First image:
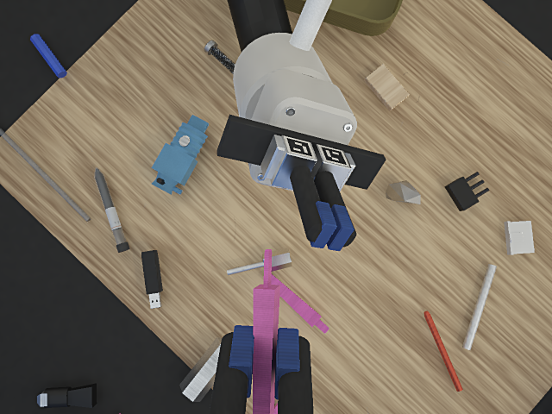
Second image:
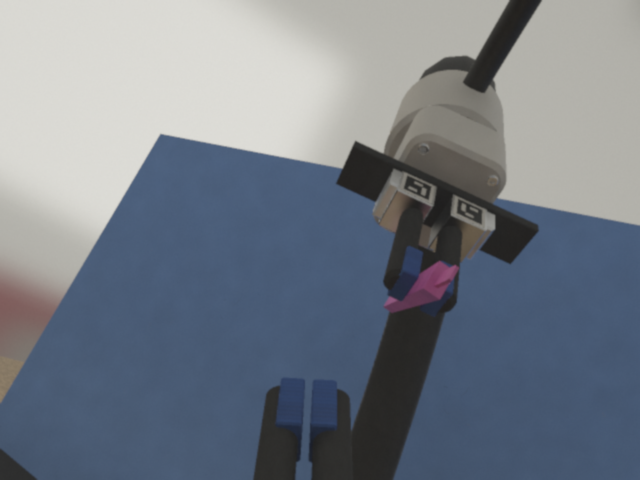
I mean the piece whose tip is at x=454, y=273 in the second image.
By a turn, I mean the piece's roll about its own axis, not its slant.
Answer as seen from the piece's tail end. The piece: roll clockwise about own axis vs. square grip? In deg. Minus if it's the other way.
-10
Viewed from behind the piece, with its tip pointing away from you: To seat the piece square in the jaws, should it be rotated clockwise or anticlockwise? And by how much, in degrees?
10° clockwise
